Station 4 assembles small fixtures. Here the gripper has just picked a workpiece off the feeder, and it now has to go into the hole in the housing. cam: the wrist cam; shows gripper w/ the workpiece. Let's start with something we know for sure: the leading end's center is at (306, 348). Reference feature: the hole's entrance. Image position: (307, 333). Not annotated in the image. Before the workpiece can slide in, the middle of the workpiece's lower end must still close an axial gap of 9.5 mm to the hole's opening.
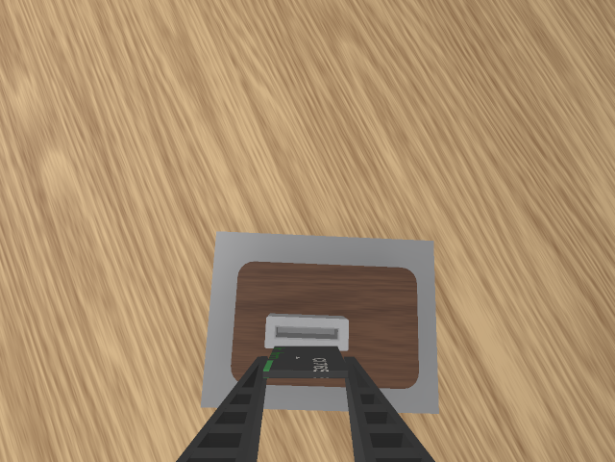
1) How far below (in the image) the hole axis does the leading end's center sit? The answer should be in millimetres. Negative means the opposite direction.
4.0
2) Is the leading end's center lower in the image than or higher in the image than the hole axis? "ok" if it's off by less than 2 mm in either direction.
lower
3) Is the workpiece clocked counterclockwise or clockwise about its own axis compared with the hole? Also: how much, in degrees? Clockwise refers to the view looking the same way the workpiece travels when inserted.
counterclockwise, 2.1 deg
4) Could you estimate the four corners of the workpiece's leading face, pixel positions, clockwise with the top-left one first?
(274, 345), (337, 345), (337, 351), (274, 351)
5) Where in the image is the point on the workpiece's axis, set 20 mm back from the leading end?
(305, 362)
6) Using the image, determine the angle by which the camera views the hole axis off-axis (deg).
9.3 deg
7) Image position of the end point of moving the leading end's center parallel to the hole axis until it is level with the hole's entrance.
(305, 343)
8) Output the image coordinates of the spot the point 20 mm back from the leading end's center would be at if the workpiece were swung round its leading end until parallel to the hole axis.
(307, 362)
